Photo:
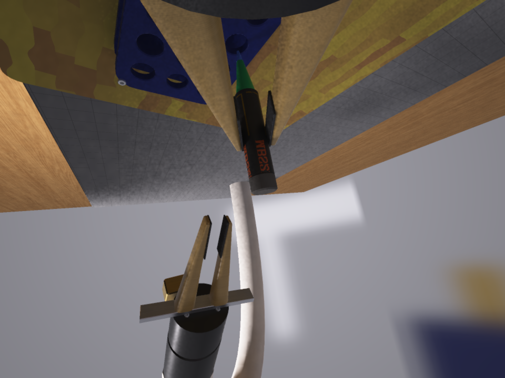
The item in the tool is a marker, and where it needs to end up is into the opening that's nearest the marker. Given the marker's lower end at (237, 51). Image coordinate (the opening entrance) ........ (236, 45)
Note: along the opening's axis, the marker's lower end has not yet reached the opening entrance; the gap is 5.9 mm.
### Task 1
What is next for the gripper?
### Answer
It's lined up and straight, so slide it straight in.
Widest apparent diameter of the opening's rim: 23 px
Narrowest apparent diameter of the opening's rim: 20 px
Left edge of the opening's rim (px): (225, 47)
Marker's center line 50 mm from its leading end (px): (248, 109)
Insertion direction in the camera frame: [-0.18, -0.96, 0.21]
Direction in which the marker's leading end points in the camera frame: [-0.17, -0.96, 0.21]
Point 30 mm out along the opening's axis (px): (243, 78)
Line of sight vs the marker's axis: 46°
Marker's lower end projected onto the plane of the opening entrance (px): (236, 45)
